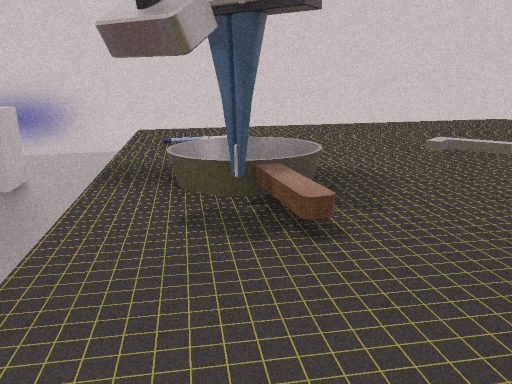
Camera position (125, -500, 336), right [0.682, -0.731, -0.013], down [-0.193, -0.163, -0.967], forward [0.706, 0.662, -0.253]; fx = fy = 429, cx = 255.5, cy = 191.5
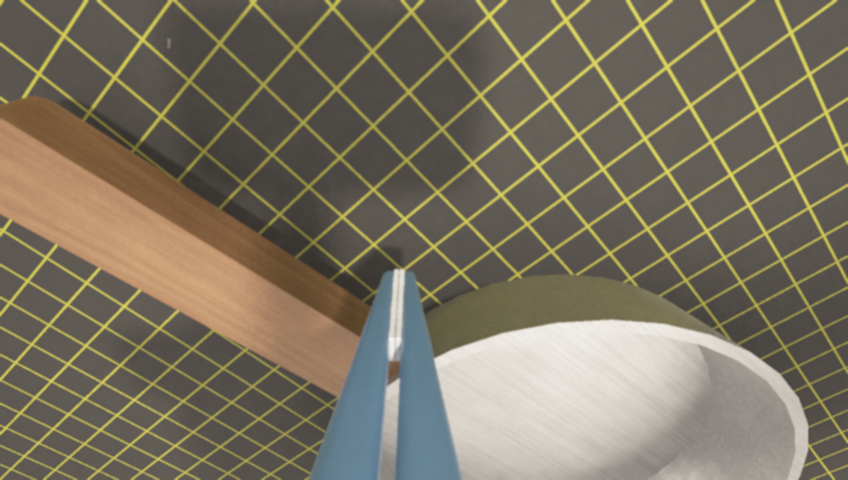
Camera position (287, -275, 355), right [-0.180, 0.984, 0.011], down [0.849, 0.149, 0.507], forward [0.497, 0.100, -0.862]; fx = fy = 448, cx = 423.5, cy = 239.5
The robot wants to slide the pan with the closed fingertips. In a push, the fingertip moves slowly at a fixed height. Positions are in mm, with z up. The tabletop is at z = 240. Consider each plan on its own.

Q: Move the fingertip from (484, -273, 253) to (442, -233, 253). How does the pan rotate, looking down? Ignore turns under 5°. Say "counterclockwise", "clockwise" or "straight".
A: straight

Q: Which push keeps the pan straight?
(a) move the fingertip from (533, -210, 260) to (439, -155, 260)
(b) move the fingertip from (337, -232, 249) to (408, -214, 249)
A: (b)

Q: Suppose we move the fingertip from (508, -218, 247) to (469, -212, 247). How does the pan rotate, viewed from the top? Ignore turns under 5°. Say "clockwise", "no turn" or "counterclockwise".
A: no turn

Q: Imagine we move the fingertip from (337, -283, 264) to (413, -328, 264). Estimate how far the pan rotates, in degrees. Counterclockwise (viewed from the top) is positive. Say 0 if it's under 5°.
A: 30

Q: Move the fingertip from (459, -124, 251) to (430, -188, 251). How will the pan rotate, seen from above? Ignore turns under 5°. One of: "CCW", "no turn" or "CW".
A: no turn

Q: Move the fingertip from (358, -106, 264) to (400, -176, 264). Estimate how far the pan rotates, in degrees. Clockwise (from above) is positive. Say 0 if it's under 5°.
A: 0
